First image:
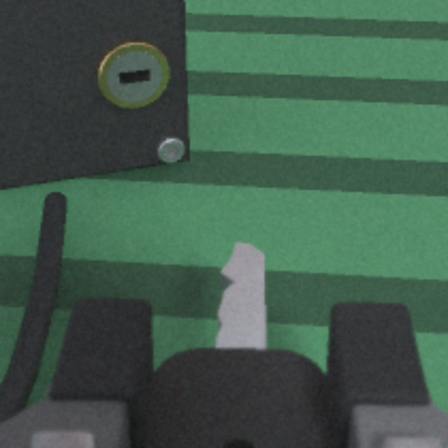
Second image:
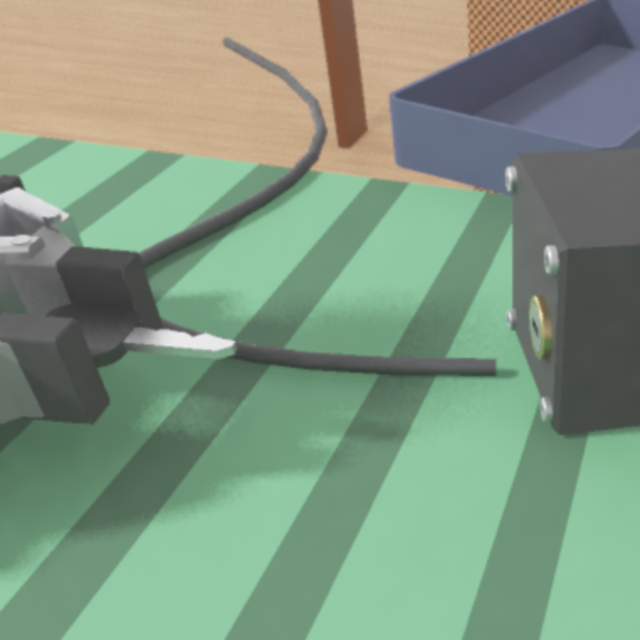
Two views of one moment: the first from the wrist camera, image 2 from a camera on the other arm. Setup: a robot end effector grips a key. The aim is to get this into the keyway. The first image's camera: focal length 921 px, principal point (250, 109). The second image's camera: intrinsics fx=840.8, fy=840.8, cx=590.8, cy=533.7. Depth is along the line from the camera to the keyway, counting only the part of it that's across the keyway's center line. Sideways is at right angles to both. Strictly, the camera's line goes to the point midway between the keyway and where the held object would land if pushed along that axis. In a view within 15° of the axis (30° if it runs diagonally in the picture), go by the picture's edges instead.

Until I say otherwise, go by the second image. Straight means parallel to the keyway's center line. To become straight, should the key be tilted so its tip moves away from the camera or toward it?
It should be tilted so its tip moves away from the camera.

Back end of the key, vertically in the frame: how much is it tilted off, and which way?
9°, up

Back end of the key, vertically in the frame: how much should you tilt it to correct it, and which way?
9°, down

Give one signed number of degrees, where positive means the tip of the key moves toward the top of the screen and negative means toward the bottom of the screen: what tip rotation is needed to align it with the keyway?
9

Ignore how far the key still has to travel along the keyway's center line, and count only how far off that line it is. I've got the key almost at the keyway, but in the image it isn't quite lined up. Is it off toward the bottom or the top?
top

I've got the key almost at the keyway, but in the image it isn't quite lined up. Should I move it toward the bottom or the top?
bottom

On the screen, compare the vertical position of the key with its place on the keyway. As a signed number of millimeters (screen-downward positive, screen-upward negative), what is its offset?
-1.2 mm

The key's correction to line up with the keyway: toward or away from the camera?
Away

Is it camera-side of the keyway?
Yes.
